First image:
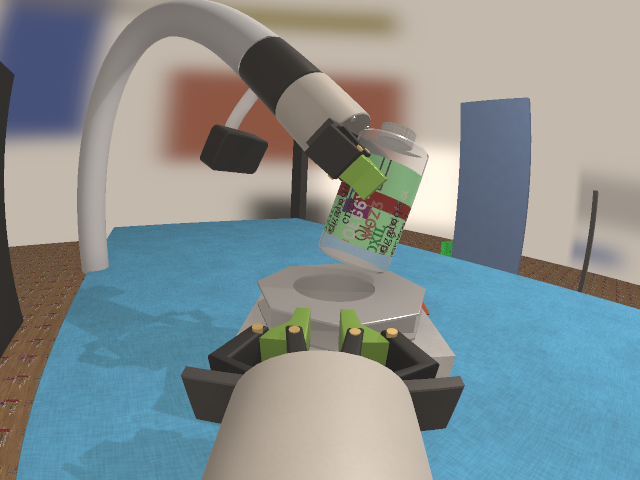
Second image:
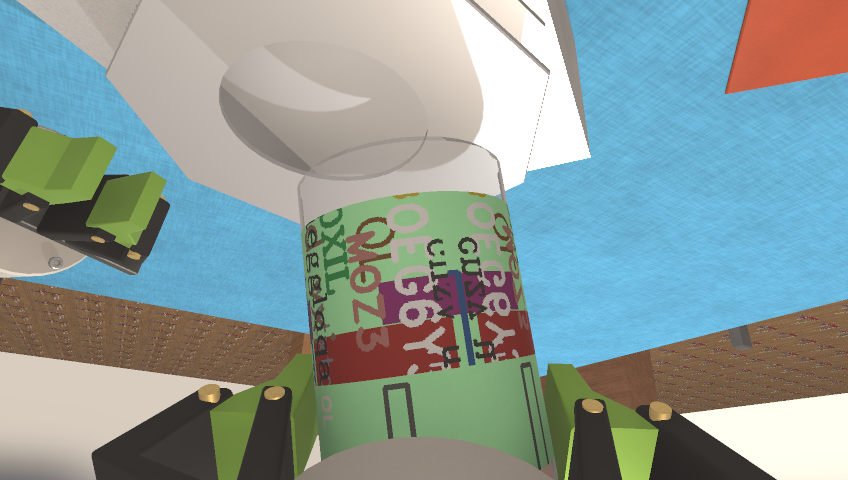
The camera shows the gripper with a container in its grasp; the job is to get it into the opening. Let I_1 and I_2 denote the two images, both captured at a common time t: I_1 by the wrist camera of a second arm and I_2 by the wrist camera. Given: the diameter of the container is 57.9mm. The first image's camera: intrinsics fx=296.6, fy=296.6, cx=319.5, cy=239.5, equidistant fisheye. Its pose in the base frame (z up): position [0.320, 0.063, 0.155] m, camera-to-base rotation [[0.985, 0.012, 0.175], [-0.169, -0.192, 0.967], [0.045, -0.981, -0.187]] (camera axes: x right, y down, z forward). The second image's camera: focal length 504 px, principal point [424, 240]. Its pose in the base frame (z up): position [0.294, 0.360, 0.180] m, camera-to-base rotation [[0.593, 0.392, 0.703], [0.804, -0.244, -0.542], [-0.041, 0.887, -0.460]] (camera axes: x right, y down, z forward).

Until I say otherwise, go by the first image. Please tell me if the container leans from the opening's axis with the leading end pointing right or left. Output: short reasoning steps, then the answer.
Leading end at [351, 259]
50 mm back along its center line: [374, 200]
If it were straight, that would be at [355, 196]
The difference has a component of 19.1 px right
At about 1.3 px/mm, that's 19.1 / 1.3 = 14.7 mm
Its back end leans asin(14.7 / 50) = 17° that way, so its leading end points left
So: Left
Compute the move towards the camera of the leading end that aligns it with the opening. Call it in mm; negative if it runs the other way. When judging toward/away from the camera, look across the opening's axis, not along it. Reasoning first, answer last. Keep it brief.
The first image: leading end at [351, 259], opening at [334, 285]
The second image: leading end at [399, 177], opening at [326, 123]
Let g be the gap along the axis, d the offset away from the first image's camera, and s the offset to the right in the first image
s ≈ 11.9 mm
In the first image it looks 21.3 mm out along the axis: 0.94 g + 0.33 d - 0.01 s = 21.3
In the second image it looks 22.9 mm across the axis (right is positive): 0.8 d + 0.6 s = 22.9
Solving: g = 15.9 mm, d = 19.7 mm
So: +19.7
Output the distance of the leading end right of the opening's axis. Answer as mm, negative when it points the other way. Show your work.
Leading end at [351, 259], opening at [334, 285]
Gap along the axis ≈ 15.8 mm
Pushed straight in, it lands at [350, 278]
Its miss has a component of 15.5 px right
Scale that way ≈ 1.3 px/mm
Offset = 15.5 / 1.3 = 11.9 mm
So: +11.9
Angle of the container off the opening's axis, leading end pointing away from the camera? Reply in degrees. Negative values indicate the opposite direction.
-5
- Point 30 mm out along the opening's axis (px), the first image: [336, 246]
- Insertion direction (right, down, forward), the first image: [-0.05, 0.98, 0.19]
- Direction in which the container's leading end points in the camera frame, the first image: [-0.34, 0.93, 0.13]
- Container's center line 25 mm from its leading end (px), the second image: [410, 261]
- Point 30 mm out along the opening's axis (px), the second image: [311, 209]
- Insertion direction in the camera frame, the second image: [0.04, -0.89, 0.46]
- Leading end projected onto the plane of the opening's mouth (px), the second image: [402, 134]
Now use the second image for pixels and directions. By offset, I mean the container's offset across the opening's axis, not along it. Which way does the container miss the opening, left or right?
right
